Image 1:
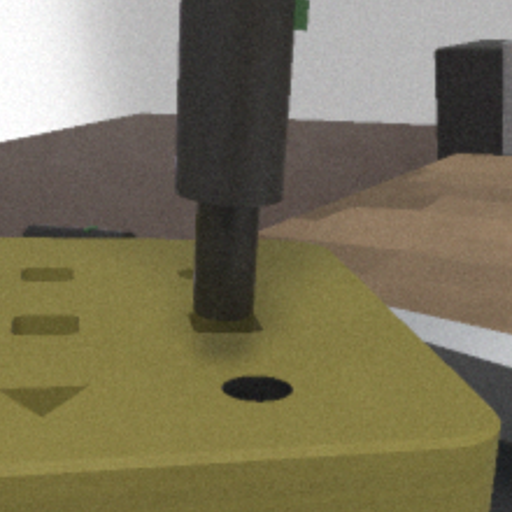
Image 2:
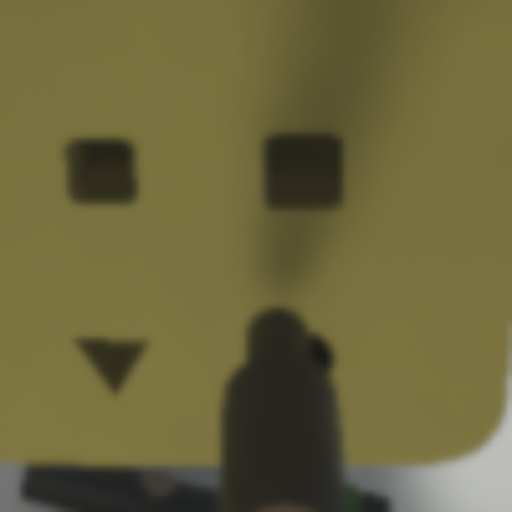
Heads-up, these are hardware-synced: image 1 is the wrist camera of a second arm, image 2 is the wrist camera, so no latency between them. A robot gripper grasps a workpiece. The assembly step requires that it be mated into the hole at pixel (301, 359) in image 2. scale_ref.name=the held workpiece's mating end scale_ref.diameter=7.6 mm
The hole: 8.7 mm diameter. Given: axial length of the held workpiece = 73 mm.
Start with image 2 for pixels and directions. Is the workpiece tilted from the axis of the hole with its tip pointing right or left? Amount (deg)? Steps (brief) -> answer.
Tip at (277, 332)
30 mm back along its center line: (283, 484)
If it were straight, that would be at (278, 476)
The difference has a component of 4.8 px right
At about 9.99 px/mm, that's 4.8 / 9.99 = 0.5 mm
Its tail end leans asin(0.5 / 30) = 1° that way, so its tip points left
So: Left, 1°
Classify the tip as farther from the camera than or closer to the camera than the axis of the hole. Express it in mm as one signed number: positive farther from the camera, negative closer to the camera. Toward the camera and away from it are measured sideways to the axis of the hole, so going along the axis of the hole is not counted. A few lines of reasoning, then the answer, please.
Image 2: tip at (277, 332), hole at (301, 359)
Image 1: tip at (223, 311), hole at (257, 388)
Let g be the gap along the axis, d the offset away from image 2's camera, and s the offset to the right in image 2
s ≈ -2.9 mm
In image 2 it looks -3.4 mm out along the axis: 0.5 g + 0.86 d + 0.02 s = -3.4
In image 1 it looks 9.5 mm out along the axis: 0.93 g - 0.36 d + 0.08 s = 9.5
Solving: g = 7.3 mm, d = -8.1 mm
So: -8.1
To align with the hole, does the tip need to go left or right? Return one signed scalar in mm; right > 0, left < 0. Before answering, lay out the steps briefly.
Tip at (277, 332), hole at (301, 359)
Gap along the axis ≈ 7.3 mm
Pushed straight in, it lands at (277, 305)
Its miss has a component of 22.8 px left
Scale that way ≈ 7.79 px/mm
Offset = 22.8 / 7.79 = 2.9 mm
So: +2.9
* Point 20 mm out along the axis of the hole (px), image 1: (264, 227)
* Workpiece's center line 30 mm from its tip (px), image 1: (235, 65)
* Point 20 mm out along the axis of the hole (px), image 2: (304, 446)
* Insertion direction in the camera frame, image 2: [-0.03, -0.35, 0.94]
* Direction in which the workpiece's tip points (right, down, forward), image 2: [-0.04, -0.38, 0.92]
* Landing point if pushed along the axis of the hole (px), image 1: (221, 365)
